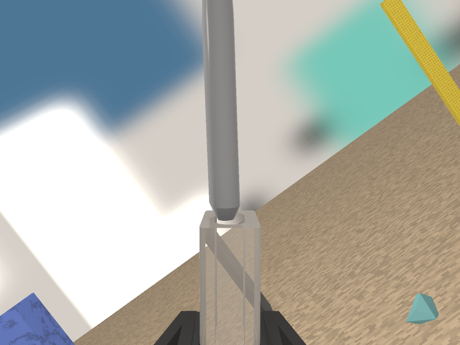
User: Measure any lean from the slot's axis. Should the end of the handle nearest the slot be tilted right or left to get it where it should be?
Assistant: left

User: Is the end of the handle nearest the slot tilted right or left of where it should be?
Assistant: right

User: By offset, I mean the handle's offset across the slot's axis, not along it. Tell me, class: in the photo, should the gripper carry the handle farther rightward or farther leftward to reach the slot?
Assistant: It should carry it farther rightward.

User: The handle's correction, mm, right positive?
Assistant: 2 mm

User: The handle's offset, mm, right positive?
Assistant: -2 mm
